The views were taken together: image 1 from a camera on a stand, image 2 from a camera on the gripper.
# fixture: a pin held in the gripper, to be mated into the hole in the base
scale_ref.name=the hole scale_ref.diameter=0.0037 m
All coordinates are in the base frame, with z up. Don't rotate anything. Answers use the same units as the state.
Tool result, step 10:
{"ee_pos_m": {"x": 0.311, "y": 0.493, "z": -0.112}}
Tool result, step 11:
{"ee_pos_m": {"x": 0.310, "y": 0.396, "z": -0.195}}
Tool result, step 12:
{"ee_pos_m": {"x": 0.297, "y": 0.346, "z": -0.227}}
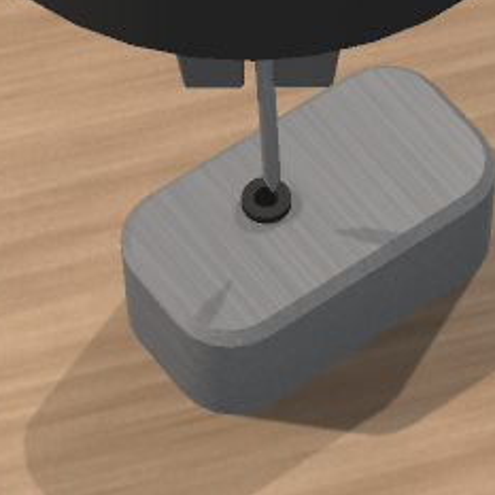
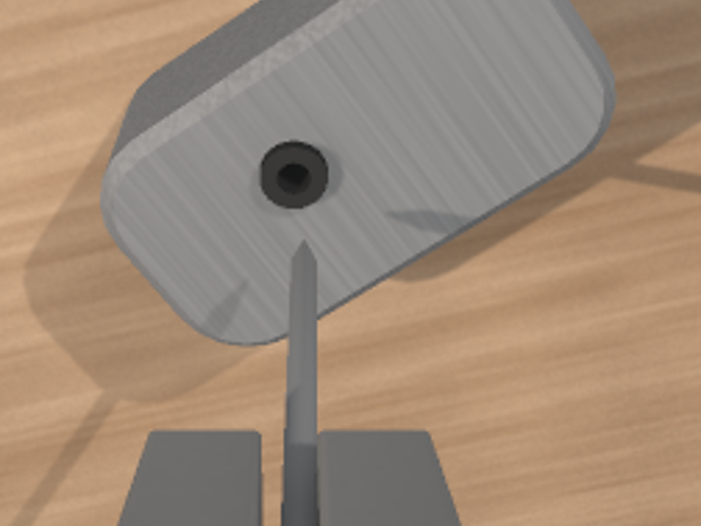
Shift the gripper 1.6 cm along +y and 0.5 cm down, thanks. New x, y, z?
{"x": 0.297, "y": 0.362, "z": -0.232}
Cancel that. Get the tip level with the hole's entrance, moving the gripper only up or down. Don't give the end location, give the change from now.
{"x": 0.000, "y": 0.000, "z": -0.007}
